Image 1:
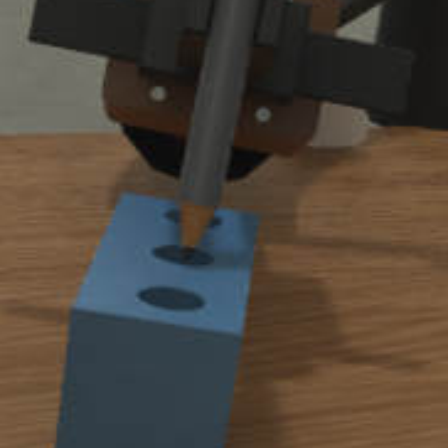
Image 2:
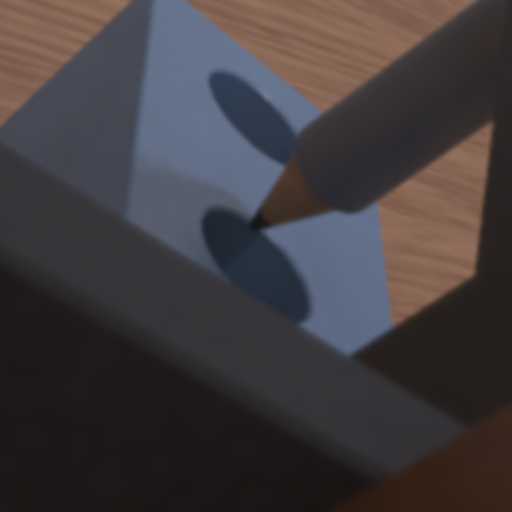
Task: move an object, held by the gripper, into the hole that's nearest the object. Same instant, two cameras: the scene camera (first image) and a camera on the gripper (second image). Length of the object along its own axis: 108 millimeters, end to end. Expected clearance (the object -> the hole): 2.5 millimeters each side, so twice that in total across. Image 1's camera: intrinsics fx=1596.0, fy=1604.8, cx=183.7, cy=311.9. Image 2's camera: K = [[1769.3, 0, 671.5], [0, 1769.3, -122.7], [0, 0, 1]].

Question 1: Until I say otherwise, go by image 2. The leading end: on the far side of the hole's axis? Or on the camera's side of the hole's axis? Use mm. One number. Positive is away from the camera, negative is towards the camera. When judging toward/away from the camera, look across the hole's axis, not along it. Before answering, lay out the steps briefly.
Image 2: leading end at (252, 227), hole at (258, 264)
Image 1: leading end at (186, 261), hole at (183, 254)
Let g be the gap along the axis, d the offset away from image 2's camera, and s the offset downward in image 2
s ≈ -3.7 mm
In image 2 it looks 2.3 mm out along the axis: 0.92 g + 0.4 d = 2.3
In image 1 it looks -1.6 mm out along the axis: 0.95 g - 0.28 d + 0.14 s = -1.6
Solving: g = 0.3 mm, d = 5.0 mm
Answer: +5.0

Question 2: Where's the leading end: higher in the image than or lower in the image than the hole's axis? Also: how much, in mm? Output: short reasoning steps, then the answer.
Leading end at (252, 227), hole at (258, 264)
Gap along the axis ≈ 0.4 mm
Pushed straight in, it lands at (250, 229)
Its miss has a component of 31.5 px up in the image
Scale that way ≈ 8.59 px/mm
Offset = 31.5 / 8.59 = 3.7 mm
Answer: Higher, 3.7 mm

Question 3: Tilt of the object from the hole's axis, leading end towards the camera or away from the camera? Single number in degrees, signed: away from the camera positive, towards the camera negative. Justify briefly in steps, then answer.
If it were straight, the object would be seen about 67° from end-on
It's seen about 48° from end-on
Its back end leans 67 - 48 = 19° towards the camera, so its leading end points away from the camera
Answer: +19

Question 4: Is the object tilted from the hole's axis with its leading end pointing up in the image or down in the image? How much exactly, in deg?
Up, 6°
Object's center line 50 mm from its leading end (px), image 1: (223, 75)
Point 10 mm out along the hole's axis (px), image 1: (188, 219)
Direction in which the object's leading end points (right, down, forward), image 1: [-0.19, 0.98, 0.01]
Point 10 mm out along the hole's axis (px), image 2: (320, 207)
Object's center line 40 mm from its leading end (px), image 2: (486, 59)
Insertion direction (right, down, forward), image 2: [-0.73, 0.68, 0.10]
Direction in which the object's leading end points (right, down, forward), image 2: [-0.73, 0.54, 0.42]
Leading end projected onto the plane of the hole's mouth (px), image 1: (186, 262)
